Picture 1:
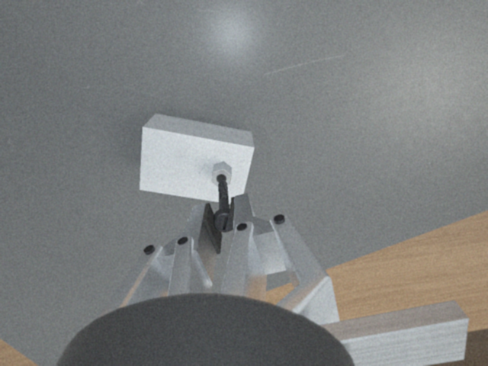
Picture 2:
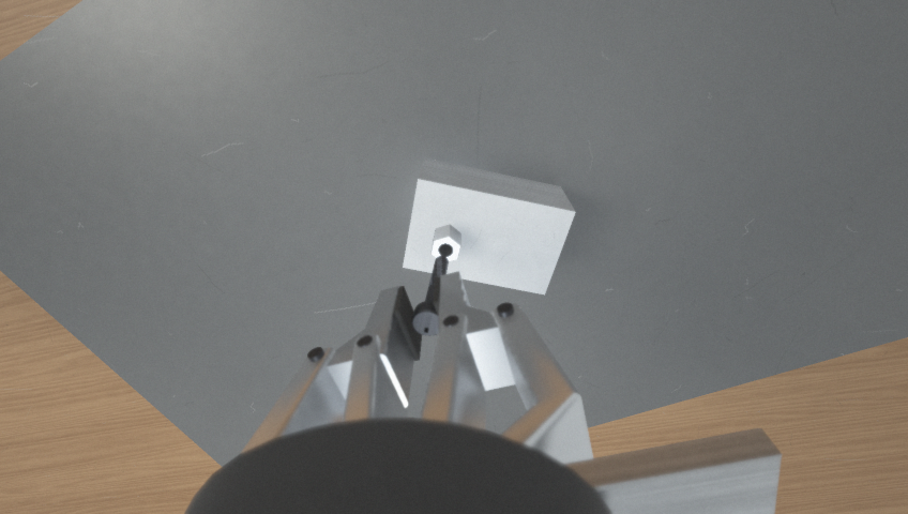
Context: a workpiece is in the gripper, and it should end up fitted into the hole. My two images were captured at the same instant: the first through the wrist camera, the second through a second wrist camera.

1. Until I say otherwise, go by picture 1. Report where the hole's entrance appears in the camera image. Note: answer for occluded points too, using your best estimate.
(221, 178)

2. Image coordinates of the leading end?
(222, 184)

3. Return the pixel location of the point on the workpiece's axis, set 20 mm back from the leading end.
(223, 200)

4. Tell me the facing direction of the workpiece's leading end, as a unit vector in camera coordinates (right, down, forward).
[-0.09, -0.44, 0.89]

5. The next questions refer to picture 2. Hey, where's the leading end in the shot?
(442, 261)

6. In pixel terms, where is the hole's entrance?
(445, 250)

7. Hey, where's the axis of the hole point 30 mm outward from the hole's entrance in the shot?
(442, 286)

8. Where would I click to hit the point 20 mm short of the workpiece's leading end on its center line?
(436, 286)

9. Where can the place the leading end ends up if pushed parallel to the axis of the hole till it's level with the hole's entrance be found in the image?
(443, 251)

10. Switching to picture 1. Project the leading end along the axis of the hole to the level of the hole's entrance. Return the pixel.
(223, 177)

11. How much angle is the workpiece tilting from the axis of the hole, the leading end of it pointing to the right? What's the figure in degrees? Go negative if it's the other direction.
-3

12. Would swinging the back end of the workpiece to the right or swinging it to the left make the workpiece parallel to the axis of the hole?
left

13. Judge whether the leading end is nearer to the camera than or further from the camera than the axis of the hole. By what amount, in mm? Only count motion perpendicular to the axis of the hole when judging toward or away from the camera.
0.7 mm nearer

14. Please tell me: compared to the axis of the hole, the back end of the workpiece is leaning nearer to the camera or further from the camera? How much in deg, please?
1 degree nearer

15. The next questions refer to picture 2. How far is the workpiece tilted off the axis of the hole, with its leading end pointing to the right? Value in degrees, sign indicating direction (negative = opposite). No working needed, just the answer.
3

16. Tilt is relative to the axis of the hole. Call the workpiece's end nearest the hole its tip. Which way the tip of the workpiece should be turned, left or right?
It should be turned to the left.

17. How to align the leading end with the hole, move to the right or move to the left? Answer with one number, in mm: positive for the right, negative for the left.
1.2

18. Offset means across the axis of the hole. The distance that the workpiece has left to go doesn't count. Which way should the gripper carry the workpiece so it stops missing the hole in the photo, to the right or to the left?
It should carry it to the right.
